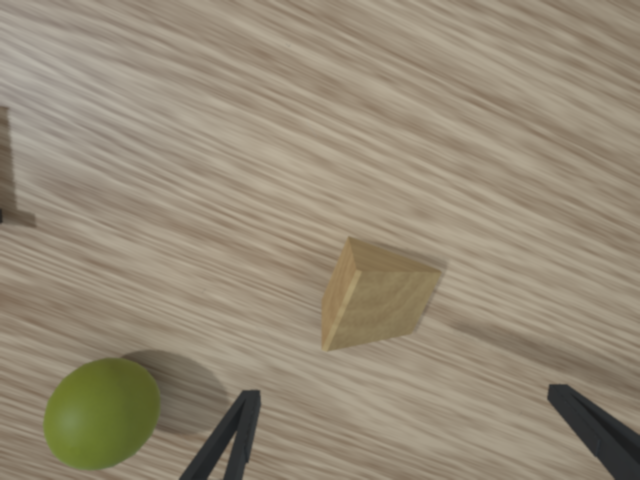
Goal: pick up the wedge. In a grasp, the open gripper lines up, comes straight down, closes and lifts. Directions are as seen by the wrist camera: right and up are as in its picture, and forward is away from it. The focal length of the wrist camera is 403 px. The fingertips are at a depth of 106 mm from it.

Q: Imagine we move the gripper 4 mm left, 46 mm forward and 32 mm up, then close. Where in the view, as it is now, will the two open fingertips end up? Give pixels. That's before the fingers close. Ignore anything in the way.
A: (268, 265) and (467, 260)

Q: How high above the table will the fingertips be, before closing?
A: 30 mm

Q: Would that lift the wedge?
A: No.

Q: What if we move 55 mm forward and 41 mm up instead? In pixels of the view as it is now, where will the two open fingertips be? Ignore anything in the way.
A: (281, 241) and (469, 236)

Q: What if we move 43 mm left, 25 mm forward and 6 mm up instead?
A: (138, 349) and (369, 344)

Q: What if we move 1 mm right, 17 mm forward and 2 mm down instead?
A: (272, 382) and (518, 377)

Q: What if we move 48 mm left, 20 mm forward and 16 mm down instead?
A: (117, 423) and (357, 418)

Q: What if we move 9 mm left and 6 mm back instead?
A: (221, 406) and (526, 401)

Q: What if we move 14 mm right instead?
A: (313, 397) and (600, 391)

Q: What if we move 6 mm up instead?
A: (260, 374) and (547, 368)
